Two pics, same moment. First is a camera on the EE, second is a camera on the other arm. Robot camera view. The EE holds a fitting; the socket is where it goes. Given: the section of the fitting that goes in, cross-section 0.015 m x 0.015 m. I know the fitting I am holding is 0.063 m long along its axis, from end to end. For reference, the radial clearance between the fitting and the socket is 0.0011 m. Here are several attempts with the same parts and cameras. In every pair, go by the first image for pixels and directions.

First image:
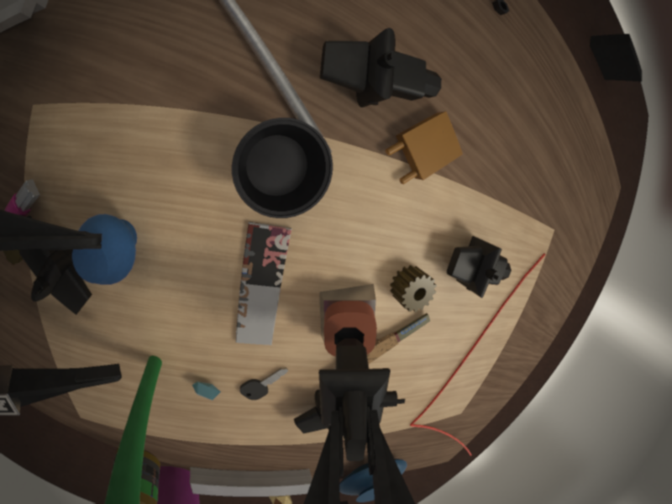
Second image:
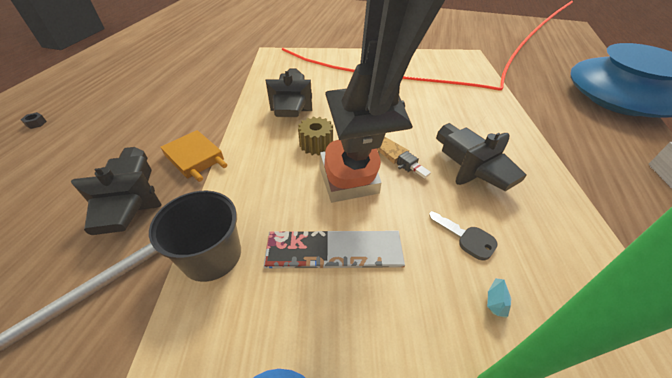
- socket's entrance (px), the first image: (349, 339)
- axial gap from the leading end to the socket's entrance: 8.2 mm

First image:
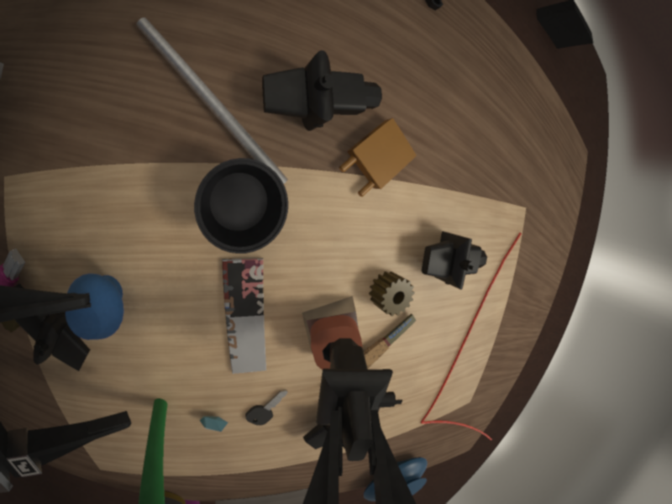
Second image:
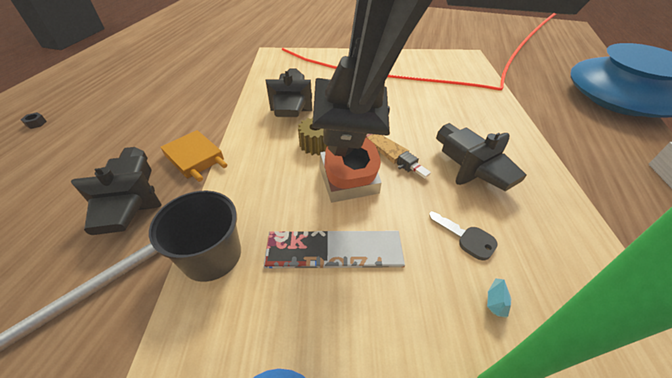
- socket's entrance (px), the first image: (337, 352)
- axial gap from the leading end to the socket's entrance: 9.4 mm

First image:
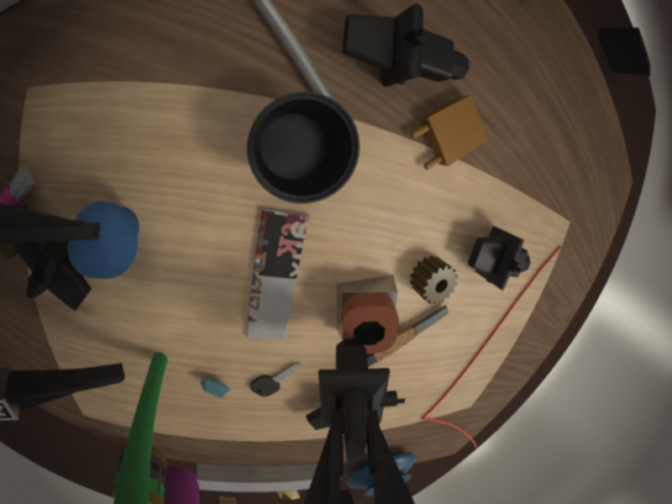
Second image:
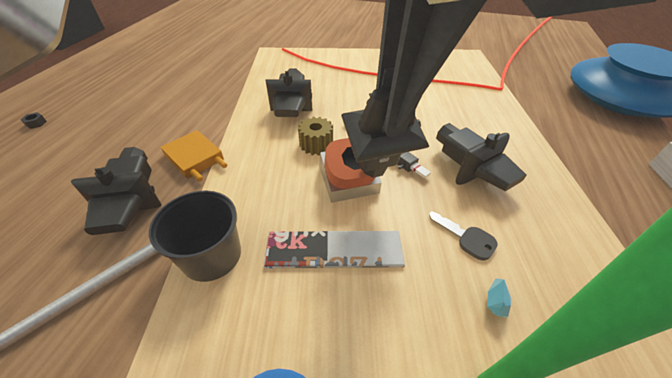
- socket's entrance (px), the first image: (369, 333)
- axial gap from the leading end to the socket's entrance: 2.5 mm
